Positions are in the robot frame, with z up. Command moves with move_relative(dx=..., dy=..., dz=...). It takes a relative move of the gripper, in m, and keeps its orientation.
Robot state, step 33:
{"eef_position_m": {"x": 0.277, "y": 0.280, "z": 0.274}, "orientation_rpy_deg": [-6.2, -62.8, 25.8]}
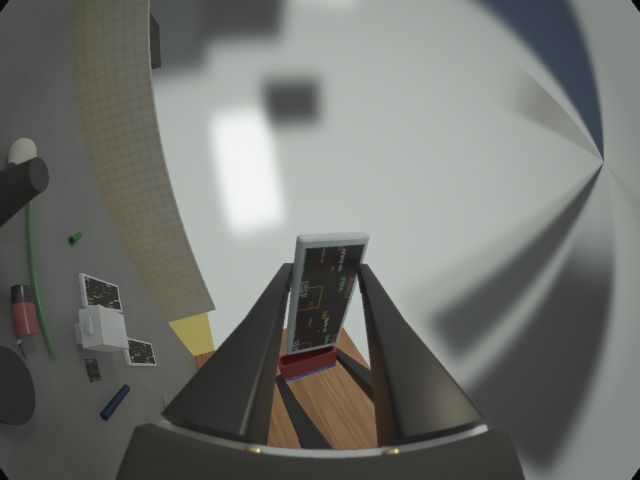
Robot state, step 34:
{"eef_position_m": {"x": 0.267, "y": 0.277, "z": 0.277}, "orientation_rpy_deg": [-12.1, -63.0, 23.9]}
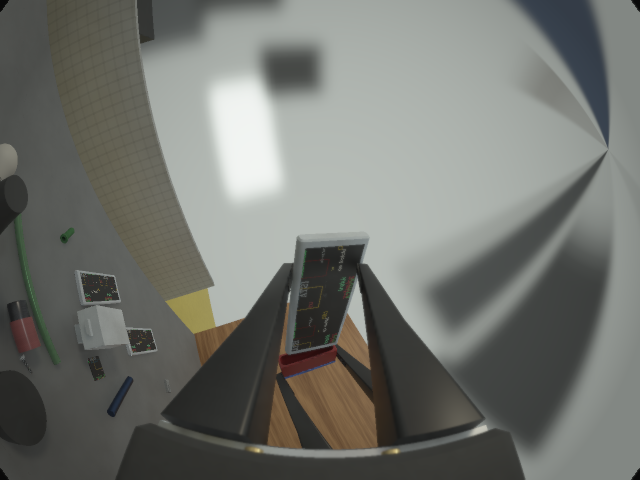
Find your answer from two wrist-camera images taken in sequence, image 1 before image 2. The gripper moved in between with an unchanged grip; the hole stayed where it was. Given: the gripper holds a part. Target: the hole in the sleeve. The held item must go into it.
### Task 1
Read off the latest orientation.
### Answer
[-12.1, -63.0, 23.9]
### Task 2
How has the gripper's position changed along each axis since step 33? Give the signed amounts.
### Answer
{"x": -0.010, "y": -0.003, "z": 0.003}
